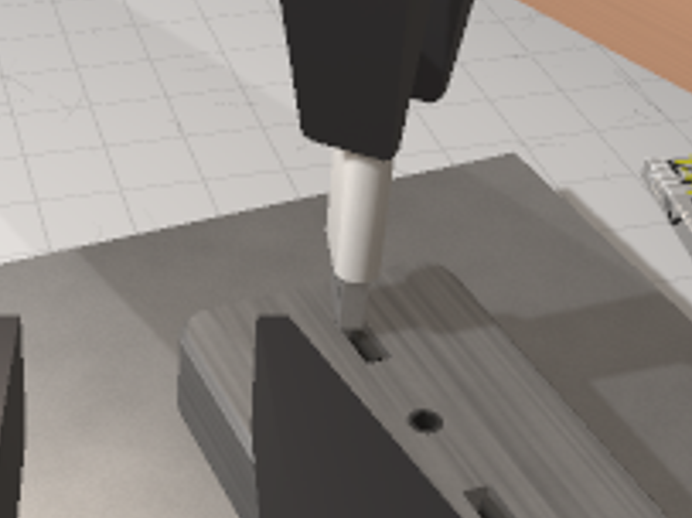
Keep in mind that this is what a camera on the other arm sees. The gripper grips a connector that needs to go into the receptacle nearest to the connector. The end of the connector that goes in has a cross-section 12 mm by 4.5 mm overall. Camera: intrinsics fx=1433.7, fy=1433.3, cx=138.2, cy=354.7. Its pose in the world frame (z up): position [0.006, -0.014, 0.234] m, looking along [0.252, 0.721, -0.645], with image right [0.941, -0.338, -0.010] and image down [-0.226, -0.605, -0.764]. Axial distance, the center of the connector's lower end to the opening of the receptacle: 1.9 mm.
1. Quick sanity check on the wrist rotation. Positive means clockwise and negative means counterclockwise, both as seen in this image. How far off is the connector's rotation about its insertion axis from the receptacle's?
19°
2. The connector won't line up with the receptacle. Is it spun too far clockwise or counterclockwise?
It's spun 19° too far clockwise.
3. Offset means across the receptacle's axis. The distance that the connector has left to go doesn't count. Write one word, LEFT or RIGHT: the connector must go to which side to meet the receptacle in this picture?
RIGHT
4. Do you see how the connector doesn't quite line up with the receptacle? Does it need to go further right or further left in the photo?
It needs to go further right.
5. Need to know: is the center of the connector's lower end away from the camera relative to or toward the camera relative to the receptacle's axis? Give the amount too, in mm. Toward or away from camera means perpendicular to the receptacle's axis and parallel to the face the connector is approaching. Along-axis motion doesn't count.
Away, 5.7 mm
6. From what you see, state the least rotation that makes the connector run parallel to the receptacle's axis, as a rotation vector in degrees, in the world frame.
[0, 0, 0]
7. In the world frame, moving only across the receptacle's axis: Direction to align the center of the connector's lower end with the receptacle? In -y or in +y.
-y
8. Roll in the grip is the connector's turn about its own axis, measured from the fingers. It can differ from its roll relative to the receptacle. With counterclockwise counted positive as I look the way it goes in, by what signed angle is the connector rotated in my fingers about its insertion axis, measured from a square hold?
31°
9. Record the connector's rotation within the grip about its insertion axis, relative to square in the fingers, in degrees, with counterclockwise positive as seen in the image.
+31°
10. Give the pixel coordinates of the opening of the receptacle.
x=362, y=339
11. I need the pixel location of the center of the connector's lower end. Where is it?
x=346, y=308
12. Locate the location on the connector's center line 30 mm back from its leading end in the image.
x=362, y=161
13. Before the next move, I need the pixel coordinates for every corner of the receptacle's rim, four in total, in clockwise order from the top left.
x=334, y=321, x=359, y=314, x=392, y=357, x=366, y=364
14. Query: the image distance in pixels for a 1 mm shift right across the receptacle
5.9
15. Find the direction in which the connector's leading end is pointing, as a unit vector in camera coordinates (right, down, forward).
[0.01, 0.76, 0.65]
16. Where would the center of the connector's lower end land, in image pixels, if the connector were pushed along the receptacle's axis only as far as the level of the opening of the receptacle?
x=345, y=316
